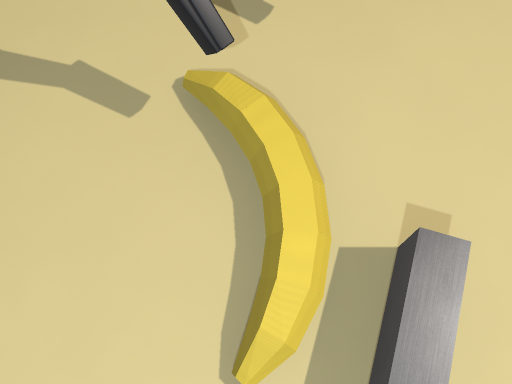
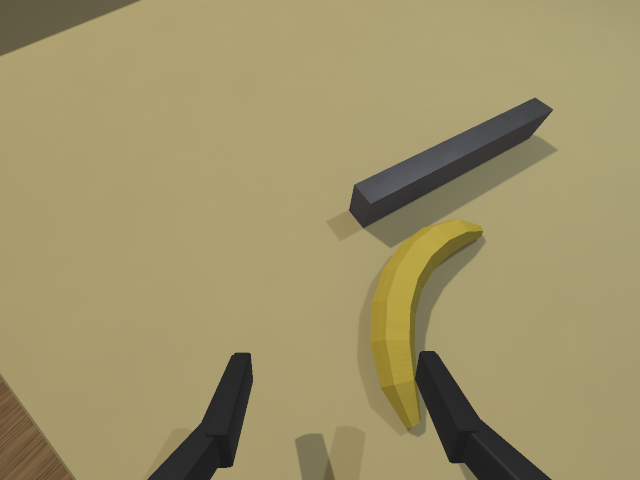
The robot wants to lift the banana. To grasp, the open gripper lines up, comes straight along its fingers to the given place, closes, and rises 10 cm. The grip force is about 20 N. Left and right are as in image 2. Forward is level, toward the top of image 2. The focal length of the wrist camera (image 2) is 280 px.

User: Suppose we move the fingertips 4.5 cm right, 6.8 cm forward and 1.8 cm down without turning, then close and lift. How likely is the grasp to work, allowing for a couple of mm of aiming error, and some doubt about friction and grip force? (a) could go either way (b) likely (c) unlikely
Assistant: c

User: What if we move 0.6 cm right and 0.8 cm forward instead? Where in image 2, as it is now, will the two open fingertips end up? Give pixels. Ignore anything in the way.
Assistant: (267, 346) and (426, 345)

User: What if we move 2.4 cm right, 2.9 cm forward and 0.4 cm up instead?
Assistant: (310, 297) and (459, 297)

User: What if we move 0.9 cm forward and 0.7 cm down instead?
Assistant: (257, 345) and (408, 344)
